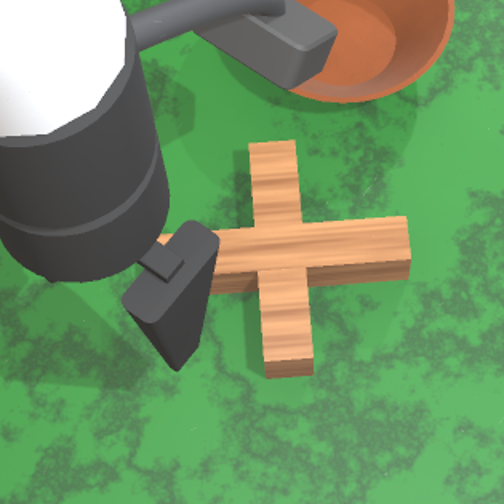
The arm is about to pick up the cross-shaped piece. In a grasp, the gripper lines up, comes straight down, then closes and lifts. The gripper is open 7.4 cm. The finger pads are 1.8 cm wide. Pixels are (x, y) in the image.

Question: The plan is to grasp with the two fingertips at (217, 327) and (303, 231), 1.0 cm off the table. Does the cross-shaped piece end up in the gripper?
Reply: No.
